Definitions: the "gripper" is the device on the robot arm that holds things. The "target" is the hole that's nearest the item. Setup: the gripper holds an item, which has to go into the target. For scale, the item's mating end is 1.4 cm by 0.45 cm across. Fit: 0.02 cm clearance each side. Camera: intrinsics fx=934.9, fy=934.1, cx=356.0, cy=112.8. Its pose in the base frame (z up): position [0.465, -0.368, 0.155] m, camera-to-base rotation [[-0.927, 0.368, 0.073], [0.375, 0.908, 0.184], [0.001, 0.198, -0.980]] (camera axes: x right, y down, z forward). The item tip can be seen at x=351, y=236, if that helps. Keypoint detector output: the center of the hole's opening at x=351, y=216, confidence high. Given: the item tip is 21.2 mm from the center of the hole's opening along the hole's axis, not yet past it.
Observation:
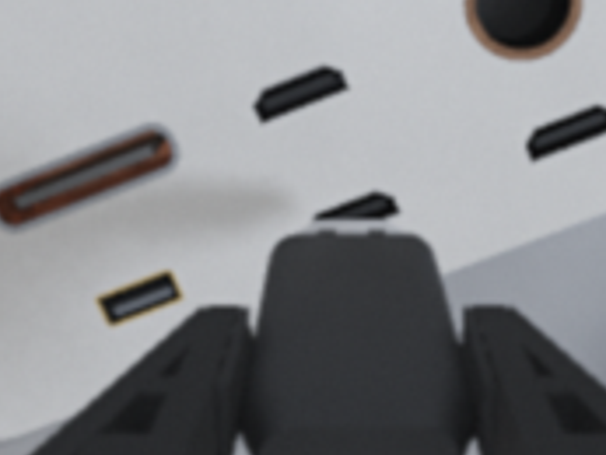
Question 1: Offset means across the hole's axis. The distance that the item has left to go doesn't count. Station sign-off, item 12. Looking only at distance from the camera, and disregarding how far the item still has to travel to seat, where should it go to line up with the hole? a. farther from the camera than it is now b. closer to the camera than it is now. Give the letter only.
a

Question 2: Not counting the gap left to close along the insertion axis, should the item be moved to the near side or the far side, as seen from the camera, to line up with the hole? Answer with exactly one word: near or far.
far

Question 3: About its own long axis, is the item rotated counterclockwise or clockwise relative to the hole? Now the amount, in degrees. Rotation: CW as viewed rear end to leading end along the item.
22° clockwise

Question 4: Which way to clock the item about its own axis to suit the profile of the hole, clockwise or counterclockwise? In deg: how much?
22° counterclockwise

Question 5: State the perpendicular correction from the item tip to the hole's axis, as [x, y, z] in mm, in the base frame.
[1.6, 3.8, 0.0]

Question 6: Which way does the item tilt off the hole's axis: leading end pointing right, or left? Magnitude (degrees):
1° left

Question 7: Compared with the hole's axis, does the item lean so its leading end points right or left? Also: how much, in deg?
1° left

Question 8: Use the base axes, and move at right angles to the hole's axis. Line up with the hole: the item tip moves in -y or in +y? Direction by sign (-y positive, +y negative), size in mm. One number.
-3.8

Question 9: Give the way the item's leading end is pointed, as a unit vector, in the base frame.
[0.01, -0.03, -1.00]

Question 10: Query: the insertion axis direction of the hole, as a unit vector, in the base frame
[0.00, 0.00, -1.00]
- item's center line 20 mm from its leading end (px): x=353, y=300
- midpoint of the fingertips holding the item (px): x=356, y=341
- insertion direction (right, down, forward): [0.00, -0.20, 0.98]
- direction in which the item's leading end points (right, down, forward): [-0.02, -0.22, 0.98]
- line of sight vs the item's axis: 20°
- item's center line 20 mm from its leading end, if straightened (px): x=350, y=296
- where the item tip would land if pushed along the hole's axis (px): x=351, y=190
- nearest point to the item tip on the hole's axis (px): x=350, y=266
